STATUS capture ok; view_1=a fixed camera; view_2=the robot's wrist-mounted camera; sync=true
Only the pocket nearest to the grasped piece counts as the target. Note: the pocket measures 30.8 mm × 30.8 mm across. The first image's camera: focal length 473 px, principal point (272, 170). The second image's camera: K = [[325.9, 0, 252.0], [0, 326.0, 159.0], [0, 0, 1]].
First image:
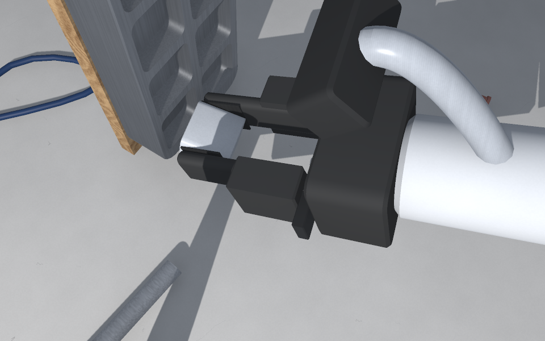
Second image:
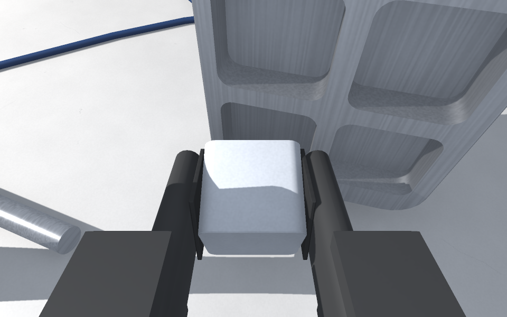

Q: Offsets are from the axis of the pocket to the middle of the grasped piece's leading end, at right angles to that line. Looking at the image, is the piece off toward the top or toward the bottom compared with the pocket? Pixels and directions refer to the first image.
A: It's off toward the bottom of the image.

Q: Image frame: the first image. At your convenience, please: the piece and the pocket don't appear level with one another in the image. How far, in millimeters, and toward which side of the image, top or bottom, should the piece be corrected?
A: Toward the top, 4 mm

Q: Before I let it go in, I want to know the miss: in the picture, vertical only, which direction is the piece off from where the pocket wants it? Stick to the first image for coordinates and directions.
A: Down

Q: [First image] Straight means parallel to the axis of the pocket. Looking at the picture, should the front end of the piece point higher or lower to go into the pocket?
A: higher

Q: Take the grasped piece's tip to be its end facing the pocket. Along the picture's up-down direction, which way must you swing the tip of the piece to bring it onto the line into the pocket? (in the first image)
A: Upward

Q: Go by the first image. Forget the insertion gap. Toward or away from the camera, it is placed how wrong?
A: Too far away from the camera

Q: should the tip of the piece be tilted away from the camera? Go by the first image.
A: yes
